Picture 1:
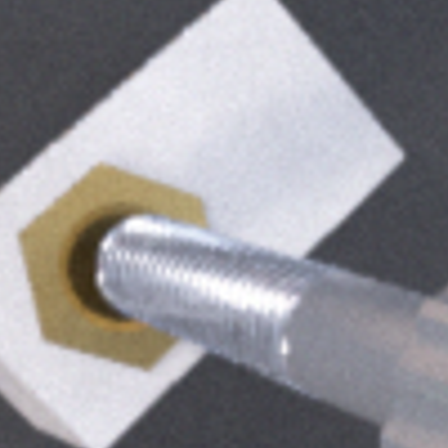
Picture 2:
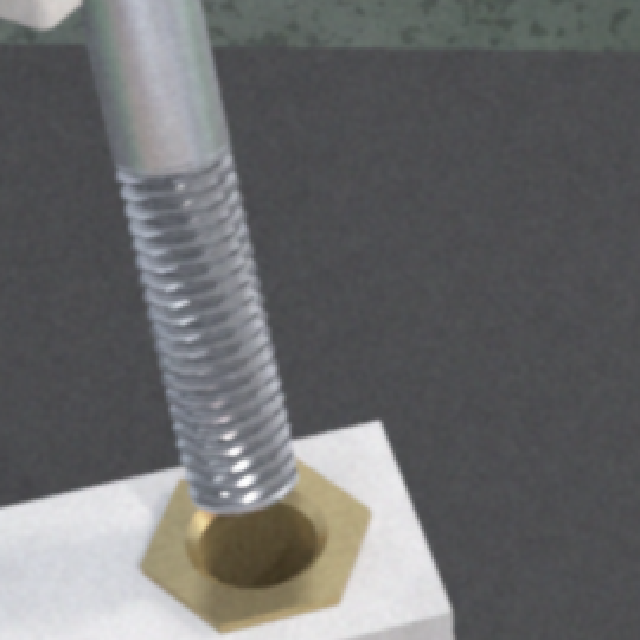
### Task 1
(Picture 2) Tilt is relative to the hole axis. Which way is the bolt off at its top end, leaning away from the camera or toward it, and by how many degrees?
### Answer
Away from the camera, 18°
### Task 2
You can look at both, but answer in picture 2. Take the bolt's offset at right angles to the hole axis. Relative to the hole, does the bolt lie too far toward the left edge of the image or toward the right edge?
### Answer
It lies too far toward the left edge.
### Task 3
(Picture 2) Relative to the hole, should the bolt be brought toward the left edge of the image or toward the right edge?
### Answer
It should be brought toward the right edge.
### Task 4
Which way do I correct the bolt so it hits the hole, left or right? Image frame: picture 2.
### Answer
right
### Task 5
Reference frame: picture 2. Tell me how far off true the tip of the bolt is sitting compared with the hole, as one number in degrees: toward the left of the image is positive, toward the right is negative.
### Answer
-4°
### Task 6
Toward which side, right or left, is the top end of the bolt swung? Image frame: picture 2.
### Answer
left
